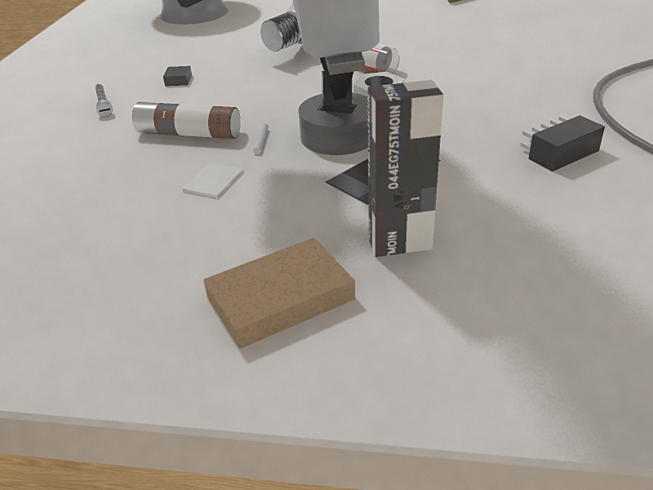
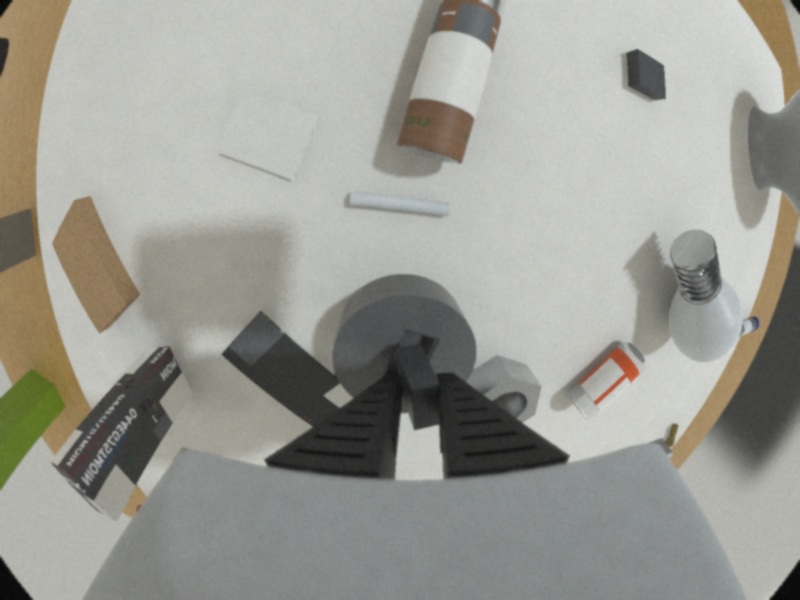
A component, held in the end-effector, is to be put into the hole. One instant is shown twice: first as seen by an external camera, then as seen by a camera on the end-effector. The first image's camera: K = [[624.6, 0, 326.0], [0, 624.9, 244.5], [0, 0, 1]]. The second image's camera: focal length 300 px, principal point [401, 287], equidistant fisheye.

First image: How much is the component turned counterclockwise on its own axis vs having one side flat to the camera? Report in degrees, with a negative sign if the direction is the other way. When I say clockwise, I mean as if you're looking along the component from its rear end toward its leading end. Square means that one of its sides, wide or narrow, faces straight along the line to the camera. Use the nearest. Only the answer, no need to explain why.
8

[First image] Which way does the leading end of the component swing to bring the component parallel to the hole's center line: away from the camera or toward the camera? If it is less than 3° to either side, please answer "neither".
away

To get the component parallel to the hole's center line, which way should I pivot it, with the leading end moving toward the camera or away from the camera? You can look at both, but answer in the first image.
away

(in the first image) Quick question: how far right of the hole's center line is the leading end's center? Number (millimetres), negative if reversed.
0

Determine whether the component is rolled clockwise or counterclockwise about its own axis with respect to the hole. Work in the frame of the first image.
counterclockwise

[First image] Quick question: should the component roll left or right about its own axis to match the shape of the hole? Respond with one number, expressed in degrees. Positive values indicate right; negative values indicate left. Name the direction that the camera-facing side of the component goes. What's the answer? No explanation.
-24
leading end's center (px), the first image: [336, 103]
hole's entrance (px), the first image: [337, 107]
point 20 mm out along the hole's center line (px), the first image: [335, 78]
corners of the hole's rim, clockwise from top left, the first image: [323, 102], [355, 105], [350, 112], [318, 109]
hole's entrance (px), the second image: [409, 361]
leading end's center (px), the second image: [409, 366]
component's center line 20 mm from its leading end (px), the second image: [425, 408]
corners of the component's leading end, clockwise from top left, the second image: [395, 347], [420, 342], [421, 383], [400, 388]
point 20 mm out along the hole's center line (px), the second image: [415, 400]
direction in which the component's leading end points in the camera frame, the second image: [-0.21, -0.40, 0.89]
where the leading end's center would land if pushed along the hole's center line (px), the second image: [408, 361]
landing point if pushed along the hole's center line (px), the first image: [337, 107]
